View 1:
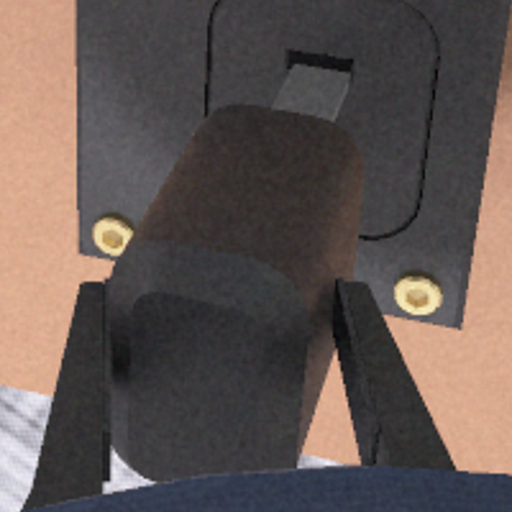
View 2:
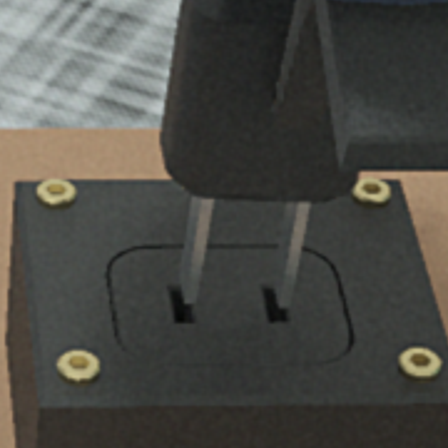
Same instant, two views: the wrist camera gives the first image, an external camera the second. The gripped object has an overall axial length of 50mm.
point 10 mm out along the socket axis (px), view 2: x=235, y=245
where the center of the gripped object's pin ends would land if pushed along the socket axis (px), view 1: x=321, y=112
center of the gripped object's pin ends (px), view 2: x=233, y=293
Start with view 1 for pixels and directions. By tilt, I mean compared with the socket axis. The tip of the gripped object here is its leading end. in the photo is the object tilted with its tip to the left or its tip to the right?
right
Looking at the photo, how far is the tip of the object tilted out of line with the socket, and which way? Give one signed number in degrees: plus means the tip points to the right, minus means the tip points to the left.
2°
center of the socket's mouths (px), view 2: x=228, y=304
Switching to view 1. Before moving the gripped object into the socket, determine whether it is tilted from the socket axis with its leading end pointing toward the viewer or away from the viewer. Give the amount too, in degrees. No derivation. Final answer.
away, 3°
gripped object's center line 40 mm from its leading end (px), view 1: x=224, y=328
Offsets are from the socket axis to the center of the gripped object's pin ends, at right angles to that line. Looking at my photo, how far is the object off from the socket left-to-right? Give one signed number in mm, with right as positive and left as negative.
+0.6 mm
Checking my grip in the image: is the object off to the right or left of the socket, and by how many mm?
Right, 0.6 mm
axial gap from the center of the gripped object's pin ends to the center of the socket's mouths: 0.0025 m
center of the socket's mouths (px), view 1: x=315, y=114
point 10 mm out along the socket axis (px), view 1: x=298, y=160
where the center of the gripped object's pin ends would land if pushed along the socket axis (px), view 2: x=232, y=307
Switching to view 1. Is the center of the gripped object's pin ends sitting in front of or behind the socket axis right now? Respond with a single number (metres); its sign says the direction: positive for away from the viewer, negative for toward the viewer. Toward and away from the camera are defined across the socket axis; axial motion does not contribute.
-0.0005
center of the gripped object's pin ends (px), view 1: x=317, y=123
